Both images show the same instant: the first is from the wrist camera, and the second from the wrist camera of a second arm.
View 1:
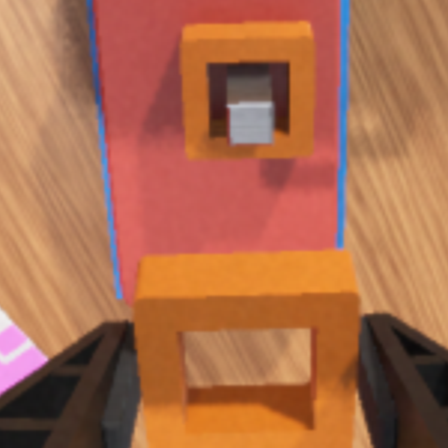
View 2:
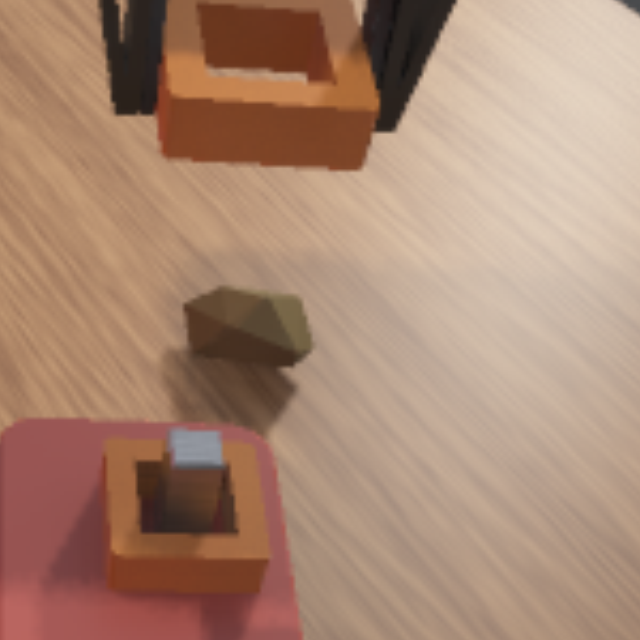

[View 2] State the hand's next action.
It's lined up and straight, so push it straight on.

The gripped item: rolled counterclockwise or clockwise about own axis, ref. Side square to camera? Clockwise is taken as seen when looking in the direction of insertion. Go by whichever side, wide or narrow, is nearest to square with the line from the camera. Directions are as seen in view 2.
counterclockwise
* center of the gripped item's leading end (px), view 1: (247, 336)
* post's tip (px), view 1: (250, 125)
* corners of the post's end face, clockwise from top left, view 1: (229, 108), (269, 107), (269, 143), (230, 144)
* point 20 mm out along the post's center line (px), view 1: (252, 185)
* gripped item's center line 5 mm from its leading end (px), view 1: (248, 365)
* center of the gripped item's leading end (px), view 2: (252, 105)
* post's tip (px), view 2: (196, 446)
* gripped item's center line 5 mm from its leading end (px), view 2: (260, 66)
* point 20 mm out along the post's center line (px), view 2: (218, 338)
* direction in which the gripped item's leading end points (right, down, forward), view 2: [-0.13, 0.64, 0.75]
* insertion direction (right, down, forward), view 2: [-0.13, 0.64, 0.76]
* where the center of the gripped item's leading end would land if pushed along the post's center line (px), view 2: (185, 445)
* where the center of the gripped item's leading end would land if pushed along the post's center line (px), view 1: (241, 125)
